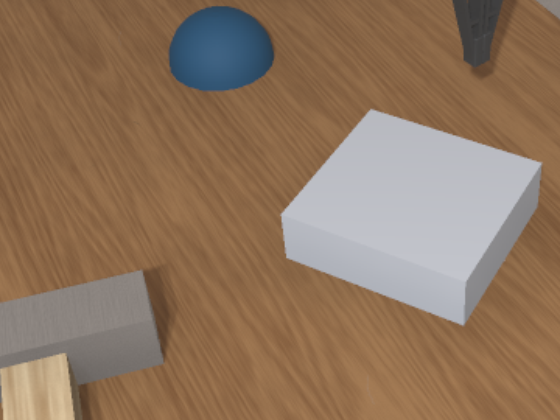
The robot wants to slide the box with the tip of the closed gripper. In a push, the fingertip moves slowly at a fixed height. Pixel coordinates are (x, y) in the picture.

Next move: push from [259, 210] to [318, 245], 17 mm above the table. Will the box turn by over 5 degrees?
Yes.
